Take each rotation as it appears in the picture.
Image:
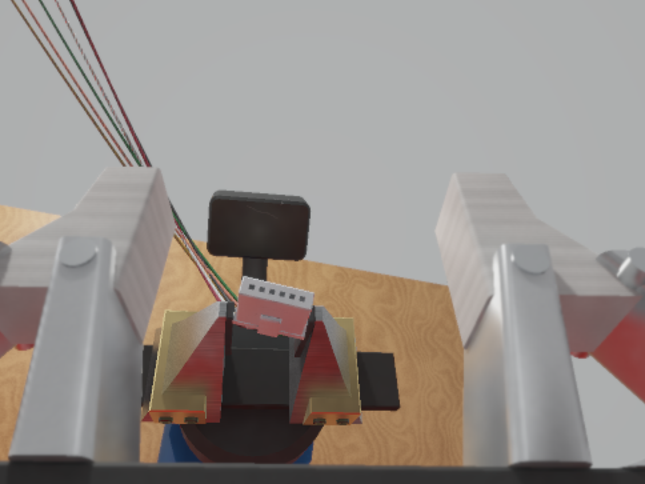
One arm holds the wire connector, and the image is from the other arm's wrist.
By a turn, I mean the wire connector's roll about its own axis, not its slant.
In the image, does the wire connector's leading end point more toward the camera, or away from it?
Toward

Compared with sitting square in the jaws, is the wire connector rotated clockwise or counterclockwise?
Clockwise
